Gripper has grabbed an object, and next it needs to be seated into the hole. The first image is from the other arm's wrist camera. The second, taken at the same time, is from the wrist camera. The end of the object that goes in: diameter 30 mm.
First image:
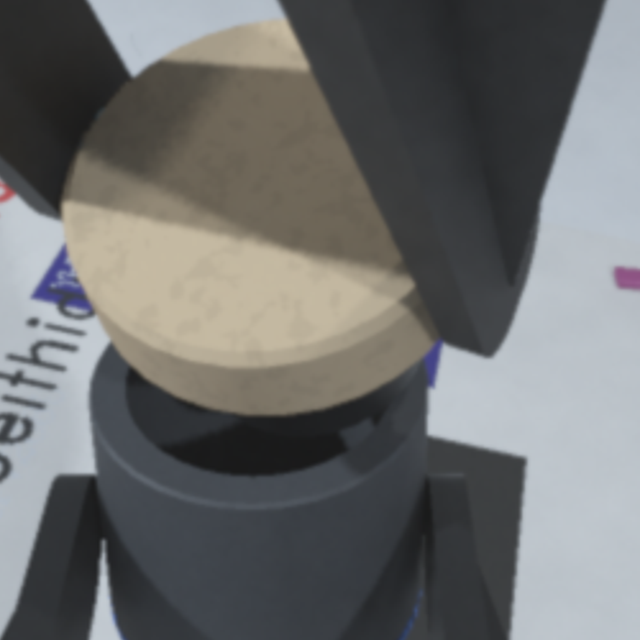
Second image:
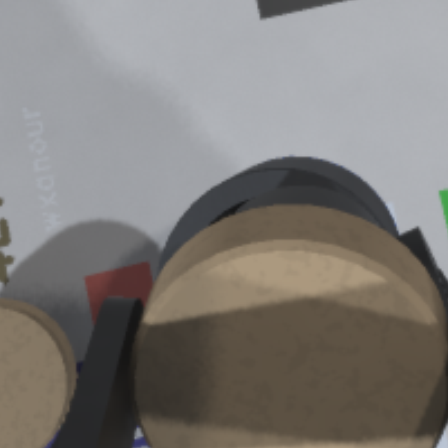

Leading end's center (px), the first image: (310, 325)
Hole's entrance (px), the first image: (259, 377)
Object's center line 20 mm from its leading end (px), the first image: (284, 229)
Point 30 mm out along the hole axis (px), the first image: (252, 157)
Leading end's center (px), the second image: (302, 266)
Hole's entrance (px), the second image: (278, 294)
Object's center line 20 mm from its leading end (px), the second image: (295, 342)
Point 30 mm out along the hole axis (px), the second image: (254, 332)
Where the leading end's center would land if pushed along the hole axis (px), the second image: (305, 261)
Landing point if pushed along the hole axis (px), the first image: (310, 361)
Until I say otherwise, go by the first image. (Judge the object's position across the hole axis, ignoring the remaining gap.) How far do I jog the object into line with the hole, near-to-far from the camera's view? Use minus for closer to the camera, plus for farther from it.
-2.6 mm
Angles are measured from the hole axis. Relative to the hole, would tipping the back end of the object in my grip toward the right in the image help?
Yes
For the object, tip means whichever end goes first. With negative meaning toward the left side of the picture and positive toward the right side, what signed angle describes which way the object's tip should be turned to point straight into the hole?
-8.0°
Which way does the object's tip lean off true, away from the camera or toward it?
Away
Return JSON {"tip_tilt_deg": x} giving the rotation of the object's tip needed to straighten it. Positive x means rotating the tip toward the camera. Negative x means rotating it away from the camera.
{"tip_tilt_deg": 20.7}
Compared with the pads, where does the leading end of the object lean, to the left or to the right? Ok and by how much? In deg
0.0°
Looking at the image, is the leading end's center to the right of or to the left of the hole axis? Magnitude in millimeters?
6.0 mm right
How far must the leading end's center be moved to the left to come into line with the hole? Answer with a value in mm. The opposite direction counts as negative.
6.0
